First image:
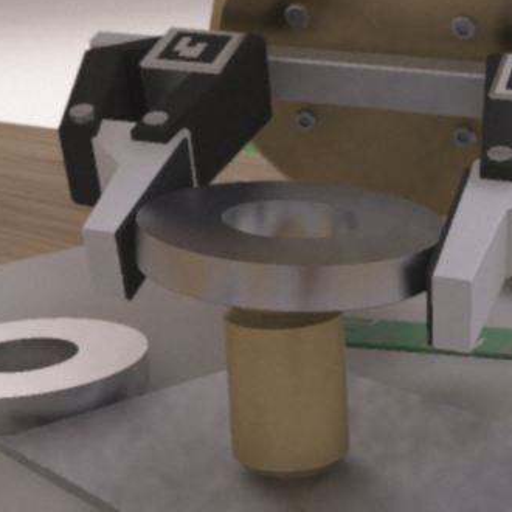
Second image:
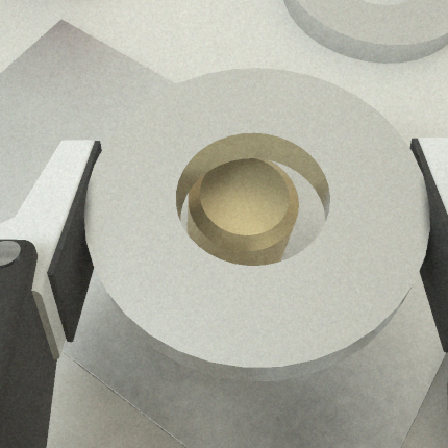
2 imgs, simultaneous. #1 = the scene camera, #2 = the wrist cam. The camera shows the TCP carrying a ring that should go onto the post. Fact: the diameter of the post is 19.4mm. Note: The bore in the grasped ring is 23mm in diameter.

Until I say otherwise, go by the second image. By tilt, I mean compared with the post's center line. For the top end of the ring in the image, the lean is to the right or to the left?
left
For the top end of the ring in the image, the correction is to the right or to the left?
right
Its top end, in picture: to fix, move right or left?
right
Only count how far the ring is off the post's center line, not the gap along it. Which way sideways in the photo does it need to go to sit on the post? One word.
left
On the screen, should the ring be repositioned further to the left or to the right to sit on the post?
It should be repositioned further to the left.
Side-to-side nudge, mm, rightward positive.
-2 mm
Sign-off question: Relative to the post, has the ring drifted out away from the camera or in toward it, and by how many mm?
In toward the camera, 7 mm
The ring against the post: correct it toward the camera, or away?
away
